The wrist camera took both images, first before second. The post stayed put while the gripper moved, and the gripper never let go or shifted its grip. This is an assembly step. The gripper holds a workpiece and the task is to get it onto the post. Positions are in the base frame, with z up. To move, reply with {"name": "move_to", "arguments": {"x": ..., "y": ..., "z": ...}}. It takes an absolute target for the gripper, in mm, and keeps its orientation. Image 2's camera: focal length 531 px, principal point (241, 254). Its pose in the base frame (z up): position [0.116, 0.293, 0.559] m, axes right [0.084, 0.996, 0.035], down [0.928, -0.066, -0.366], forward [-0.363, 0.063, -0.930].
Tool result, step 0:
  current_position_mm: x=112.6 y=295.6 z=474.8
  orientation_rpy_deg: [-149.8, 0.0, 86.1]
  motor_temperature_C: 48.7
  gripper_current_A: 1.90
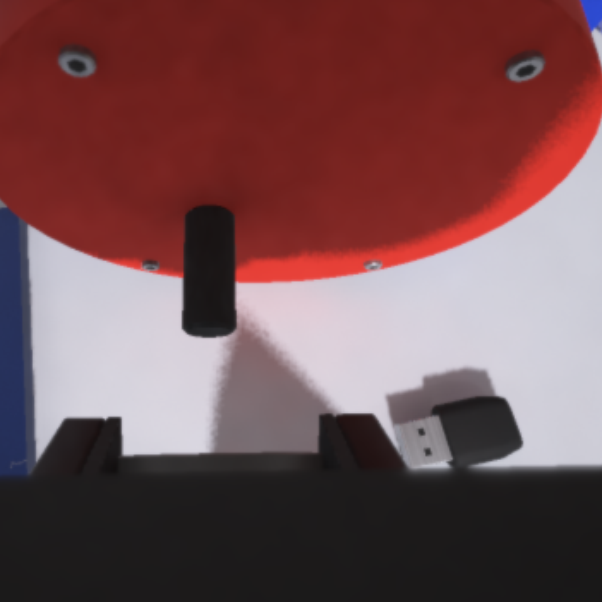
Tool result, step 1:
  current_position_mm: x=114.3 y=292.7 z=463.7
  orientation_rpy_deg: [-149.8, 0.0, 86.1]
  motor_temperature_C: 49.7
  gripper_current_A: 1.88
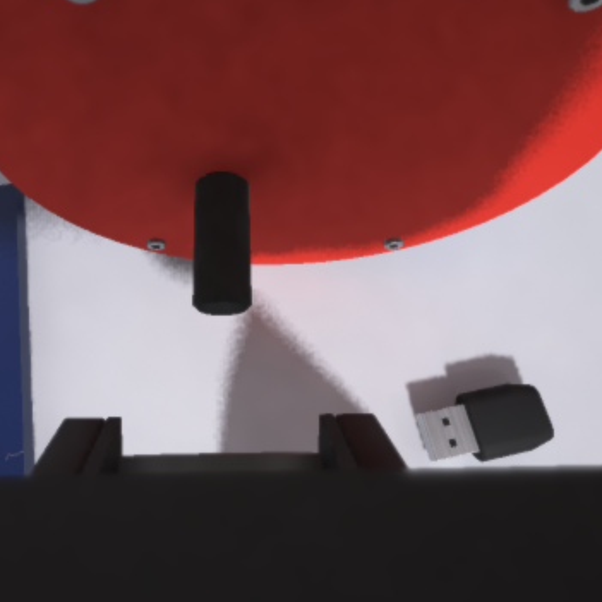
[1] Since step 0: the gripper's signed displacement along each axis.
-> x=1.7 y=-2.9 z=-11.1
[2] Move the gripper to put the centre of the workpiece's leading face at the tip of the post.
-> {"name": "move_to", "arguments": {"x": 88.5, "y": 294.7, "z": 458.2}}
